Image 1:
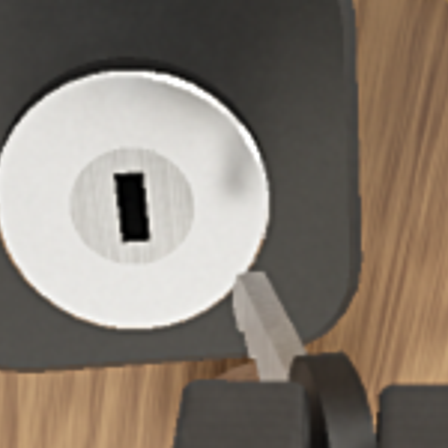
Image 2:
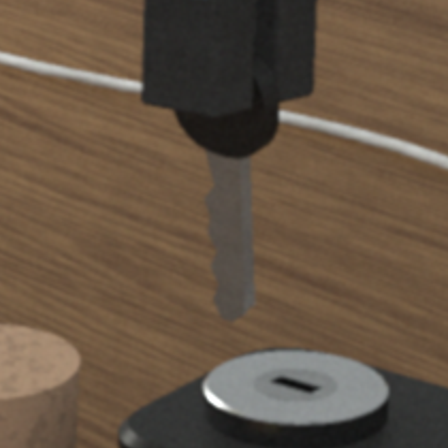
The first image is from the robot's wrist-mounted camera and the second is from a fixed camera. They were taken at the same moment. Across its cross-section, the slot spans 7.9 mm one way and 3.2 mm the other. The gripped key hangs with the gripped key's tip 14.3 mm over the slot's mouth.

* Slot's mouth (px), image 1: [132, 207]
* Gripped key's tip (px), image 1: [245, 295]
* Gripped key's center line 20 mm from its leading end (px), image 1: [285, 376]
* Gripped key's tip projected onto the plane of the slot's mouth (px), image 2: [231, 399]

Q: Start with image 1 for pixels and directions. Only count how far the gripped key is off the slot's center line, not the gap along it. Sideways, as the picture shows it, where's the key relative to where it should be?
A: Too far right

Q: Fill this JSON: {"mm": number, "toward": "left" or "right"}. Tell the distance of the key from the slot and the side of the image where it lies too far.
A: {"mm": 11.3, "toward": "right"}

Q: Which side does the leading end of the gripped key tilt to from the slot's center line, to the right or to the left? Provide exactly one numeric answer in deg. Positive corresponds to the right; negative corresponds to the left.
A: -8

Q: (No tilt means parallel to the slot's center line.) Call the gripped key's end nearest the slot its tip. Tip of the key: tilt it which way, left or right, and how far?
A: 8° to the right

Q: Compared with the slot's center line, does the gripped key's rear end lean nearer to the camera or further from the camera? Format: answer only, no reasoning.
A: Nearer

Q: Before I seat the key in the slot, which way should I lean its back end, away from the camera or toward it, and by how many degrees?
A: Away from the camera, by 3 degrees.
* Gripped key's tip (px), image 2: [231, 316]
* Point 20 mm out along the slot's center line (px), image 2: [296, 269]

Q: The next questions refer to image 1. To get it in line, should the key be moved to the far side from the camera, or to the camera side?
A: To the camera side, 4.1 mm.

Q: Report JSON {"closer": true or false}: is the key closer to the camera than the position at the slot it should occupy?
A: {"closer": false}
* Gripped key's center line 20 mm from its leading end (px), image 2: [227, 206]
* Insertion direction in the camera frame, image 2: [0.05, 0.95, 0.31]
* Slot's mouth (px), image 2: [295, 384]

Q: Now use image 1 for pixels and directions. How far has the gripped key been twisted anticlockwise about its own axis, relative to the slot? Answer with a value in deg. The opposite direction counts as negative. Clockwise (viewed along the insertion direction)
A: -3
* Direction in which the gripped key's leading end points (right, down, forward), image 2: [0.11, 0.89, 0.43]
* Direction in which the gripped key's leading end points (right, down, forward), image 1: [-0.21, -0.48, 0.85]
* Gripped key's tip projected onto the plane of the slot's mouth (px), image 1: [239, 239]

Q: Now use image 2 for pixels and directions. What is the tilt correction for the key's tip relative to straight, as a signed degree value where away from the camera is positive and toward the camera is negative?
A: -8°

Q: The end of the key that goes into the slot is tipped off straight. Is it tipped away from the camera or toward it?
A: away

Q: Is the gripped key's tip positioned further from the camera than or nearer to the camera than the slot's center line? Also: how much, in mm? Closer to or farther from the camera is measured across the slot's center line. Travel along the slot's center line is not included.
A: 6.6 mm nearer
